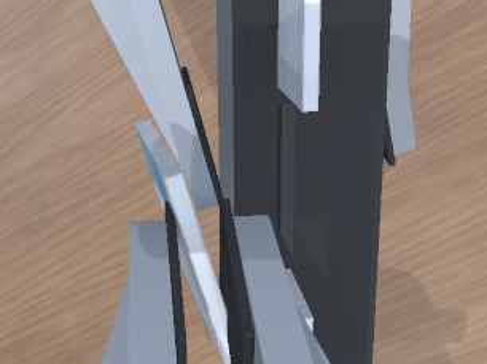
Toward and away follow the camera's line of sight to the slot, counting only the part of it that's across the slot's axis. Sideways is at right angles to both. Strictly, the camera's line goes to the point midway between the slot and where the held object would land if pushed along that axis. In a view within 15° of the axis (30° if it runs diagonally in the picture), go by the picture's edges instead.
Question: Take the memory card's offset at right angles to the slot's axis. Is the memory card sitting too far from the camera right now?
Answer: No
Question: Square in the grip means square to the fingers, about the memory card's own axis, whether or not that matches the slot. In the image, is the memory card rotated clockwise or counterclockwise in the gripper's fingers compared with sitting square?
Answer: counterclockwise
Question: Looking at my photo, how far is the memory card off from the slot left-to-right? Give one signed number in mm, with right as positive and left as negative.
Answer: -17.5 mm
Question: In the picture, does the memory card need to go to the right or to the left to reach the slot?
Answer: It needs to go to the right.
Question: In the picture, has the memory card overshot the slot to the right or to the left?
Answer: It has overshot to the left.
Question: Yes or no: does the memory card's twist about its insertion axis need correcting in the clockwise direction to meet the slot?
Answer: Yes
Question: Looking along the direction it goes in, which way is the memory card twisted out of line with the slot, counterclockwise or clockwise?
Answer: It's twisted 15° counterclockwise out of line.
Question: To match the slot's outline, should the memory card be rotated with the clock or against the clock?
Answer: with
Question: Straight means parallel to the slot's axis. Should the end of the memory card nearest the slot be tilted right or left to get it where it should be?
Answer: right
